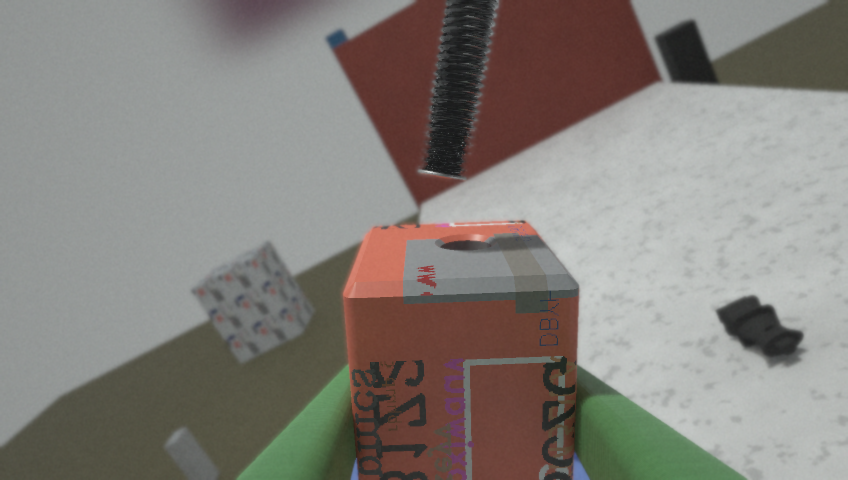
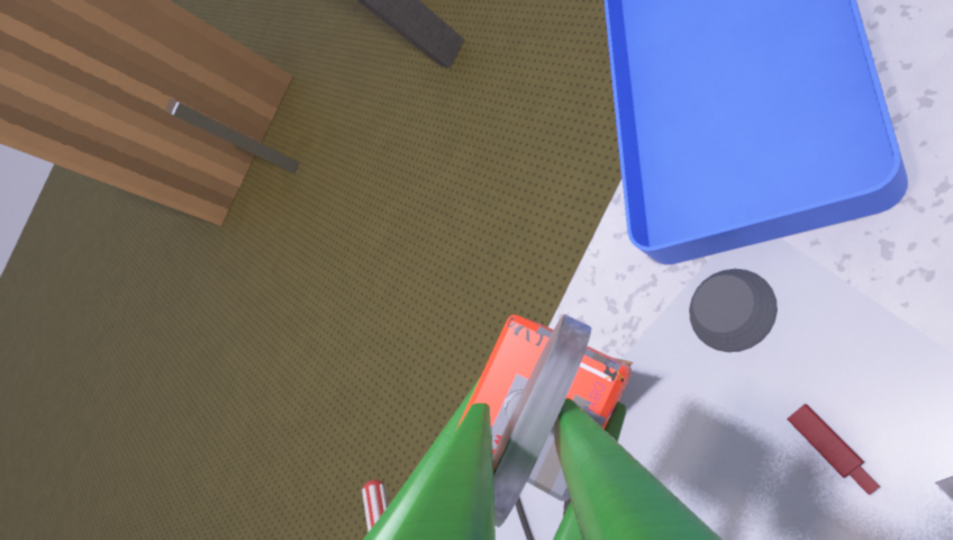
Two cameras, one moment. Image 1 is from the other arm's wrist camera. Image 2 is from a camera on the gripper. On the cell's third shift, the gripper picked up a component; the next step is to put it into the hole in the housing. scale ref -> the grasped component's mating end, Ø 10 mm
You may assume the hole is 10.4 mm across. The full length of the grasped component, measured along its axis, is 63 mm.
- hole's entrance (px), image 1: (465, 241)
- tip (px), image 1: (441, 177)
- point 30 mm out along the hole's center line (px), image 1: (462, 88)
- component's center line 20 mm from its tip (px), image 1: (460, 70)
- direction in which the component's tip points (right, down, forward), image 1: [-0.17, 0.98, 0.13]
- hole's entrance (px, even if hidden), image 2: (547, 401)
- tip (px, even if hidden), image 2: (521, 406)
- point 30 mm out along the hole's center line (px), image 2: (528, 408)
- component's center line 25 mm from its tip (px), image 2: (525, 410)
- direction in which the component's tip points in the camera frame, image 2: [0.03, 0.16, 0.99]
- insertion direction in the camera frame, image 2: [0.27, 0.14, 0.95]
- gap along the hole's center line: 13.7 mm
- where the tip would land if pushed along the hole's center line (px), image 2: (530, 403)
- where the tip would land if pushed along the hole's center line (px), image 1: (444, 246)
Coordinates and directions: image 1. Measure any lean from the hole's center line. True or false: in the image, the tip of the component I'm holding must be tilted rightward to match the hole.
True
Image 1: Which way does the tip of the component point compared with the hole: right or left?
Left
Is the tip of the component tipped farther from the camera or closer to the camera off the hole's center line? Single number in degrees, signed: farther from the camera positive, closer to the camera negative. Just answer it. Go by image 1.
-8
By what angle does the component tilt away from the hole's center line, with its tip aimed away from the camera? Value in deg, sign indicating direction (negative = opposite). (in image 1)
-8
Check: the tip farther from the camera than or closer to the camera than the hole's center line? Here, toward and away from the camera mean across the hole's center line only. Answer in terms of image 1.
closer
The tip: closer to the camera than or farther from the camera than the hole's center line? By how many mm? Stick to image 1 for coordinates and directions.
2.9 mm closer
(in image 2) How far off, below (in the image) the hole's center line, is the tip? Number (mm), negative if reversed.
0.4
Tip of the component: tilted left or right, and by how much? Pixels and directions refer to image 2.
Left by 14°
